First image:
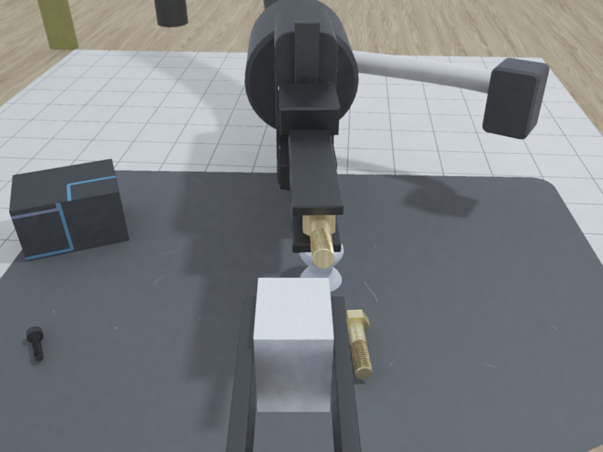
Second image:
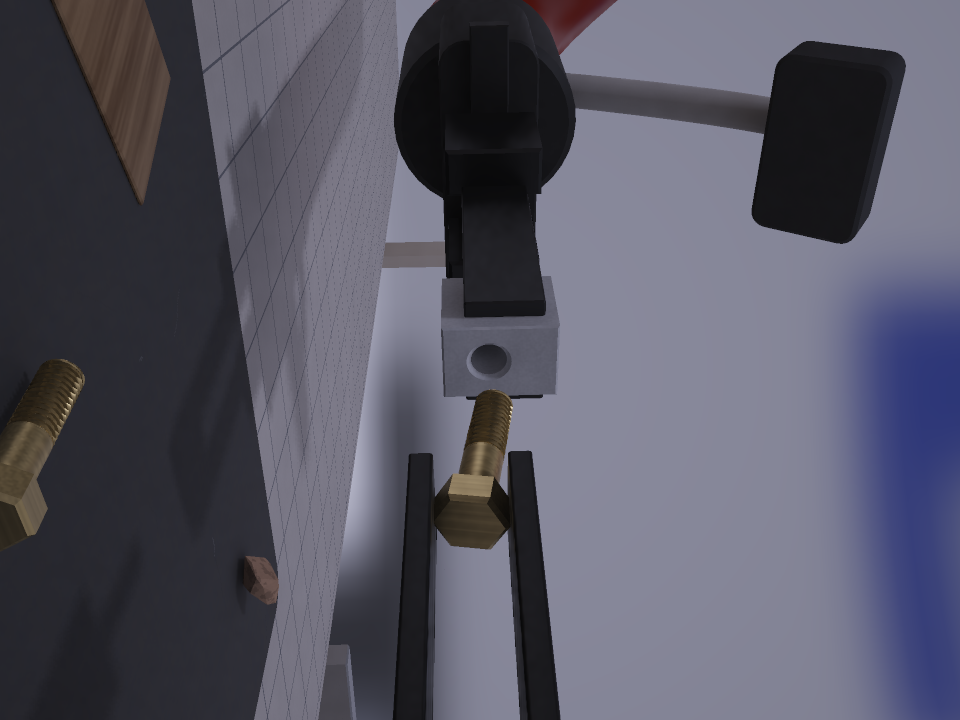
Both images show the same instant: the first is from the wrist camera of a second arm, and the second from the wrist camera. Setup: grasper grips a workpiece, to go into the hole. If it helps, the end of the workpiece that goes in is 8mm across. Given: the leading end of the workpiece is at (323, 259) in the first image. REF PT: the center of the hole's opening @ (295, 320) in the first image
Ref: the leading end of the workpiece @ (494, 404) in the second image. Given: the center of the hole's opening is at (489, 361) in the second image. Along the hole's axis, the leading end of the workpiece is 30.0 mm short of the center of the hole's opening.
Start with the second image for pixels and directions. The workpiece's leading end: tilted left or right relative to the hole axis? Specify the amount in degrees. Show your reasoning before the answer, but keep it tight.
Leading end at (494, 404)
30 mm back along its center line: (473, 505)
If it were straight, that would be at (500, 505)
The difference has a component of 27.4 px left
At about 5.66 px/mm, that's 27.4 / 5.66 = 4.8 mm
Its back end leans asin(4.8 / 30) = 9° that way, so its leading end points right
Final answer: 9° right

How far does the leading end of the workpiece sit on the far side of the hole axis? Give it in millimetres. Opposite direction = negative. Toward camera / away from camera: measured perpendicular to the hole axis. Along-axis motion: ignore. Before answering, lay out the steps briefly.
The second image: leading end at (494, 404), hole at (489, 361)
The first image: leading end at (323, 259), hole at (295, 320)
Let g be the gap along the axis, d the offset away from the second image's camera, and s the offset to the right in the second image
s ≈ 0.5 mm
In the second image it looks 8.6 mm out along the axis: 0.56 g + 0.83 d = 8.6
In the first image it looks 9.7 mm across the axis (right is positive): -1.0 d + 0.05 s = 9.7
Solving: g = 29.7 mm, d = -9.7 mm
Final answer: -9.7

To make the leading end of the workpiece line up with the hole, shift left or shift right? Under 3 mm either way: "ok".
ok

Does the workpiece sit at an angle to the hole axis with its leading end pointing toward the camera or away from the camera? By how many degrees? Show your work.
If it were straight, the workpiece would be seen about 37° from end-on
It's seen about 38° from end-on
Its back end leans 38 - 37 = 1° away from the camera, so its leading end points toward the camera
Final answer: 1° toward
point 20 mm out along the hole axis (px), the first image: (294, 277)
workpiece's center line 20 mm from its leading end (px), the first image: (320, 233)
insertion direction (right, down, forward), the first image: [0.00, 0.56, -0.83]
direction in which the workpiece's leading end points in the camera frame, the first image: [0.01, 0.42, -0.91]
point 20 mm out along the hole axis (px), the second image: (492, 412)
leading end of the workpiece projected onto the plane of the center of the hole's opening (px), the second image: (489, 326)
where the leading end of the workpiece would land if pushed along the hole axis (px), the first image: (327, 319)
